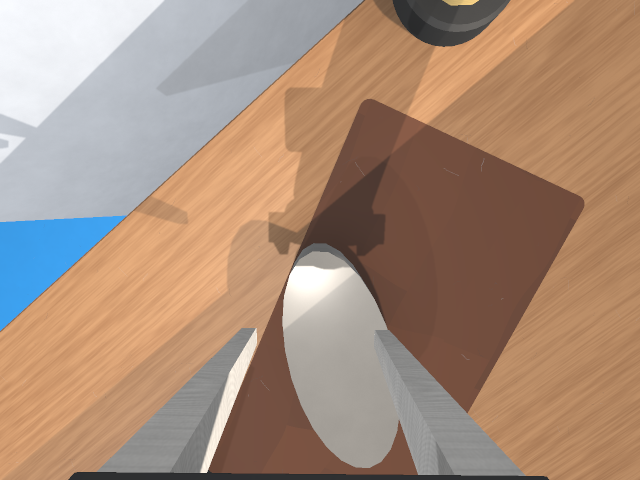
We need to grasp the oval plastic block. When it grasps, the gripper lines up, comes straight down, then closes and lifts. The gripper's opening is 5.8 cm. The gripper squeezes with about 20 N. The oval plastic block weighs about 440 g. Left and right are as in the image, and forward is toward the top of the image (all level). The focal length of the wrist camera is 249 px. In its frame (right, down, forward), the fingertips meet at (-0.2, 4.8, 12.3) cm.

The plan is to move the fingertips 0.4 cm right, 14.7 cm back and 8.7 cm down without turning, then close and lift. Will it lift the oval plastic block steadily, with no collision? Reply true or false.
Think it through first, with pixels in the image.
Open fingertips: (290, 436) and (353, 437)
Their height above the table: 1.6 cm
Way in: a finger hits the oval plastic block at (363, 458).
Answer: false
